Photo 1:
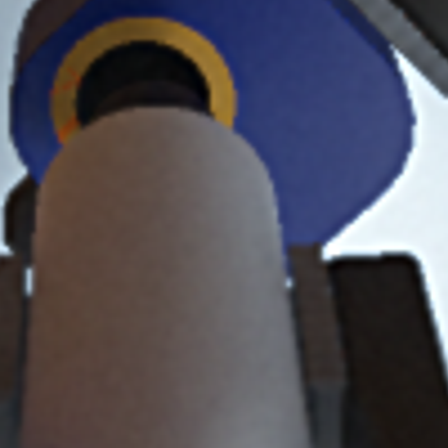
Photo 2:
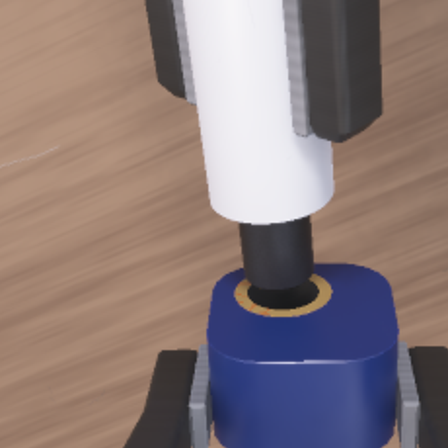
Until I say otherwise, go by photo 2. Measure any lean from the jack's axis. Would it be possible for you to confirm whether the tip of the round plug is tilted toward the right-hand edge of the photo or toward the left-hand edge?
It is tilted toward the right-hand edge.
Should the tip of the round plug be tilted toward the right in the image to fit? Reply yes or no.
no
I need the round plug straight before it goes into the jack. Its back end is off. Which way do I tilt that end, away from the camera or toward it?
Away from the camera.
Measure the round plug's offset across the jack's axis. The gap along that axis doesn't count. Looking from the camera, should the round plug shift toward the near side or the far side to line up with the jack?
Far side
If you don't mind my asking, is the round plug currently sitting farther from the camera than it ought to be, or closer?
closer
